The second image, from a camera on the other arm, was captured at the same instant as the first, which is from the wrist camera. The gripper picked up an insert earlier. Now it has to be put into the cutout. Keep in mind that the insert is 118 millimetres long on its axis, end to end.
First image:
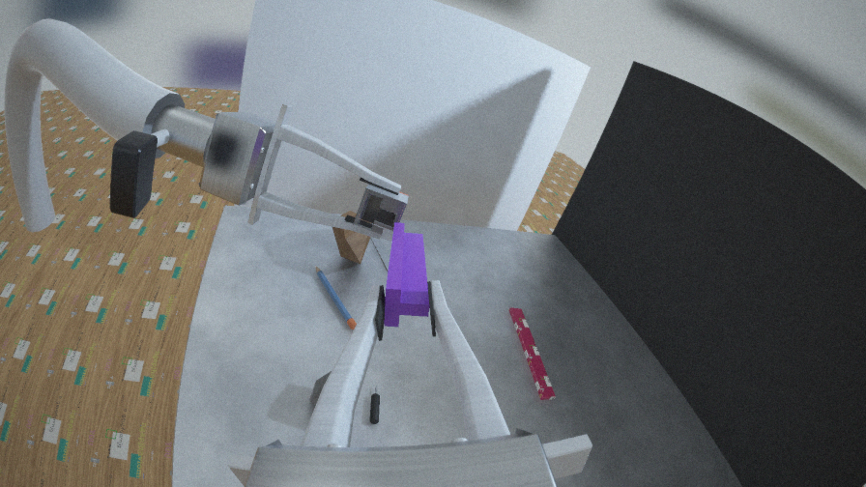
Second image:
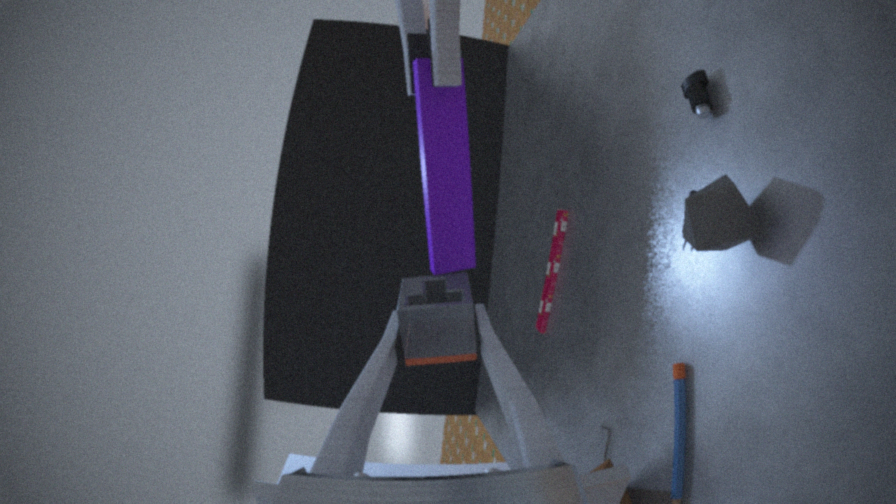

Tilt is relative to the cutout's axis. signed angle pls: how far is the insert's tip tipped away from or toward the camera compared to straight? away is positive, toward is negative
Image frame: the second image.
-2.0°

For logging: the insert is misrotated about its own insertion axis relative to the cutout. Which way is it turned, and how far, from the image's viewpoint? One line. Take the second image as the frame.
counterclockwise 16.6 degrees

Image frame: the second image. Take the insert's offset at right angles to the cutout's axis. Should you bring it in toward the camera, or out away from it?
In toward the camera

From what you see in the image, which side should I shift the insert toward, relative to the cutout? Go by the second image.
The left

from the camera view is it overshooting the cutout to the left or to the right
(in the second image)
to the right
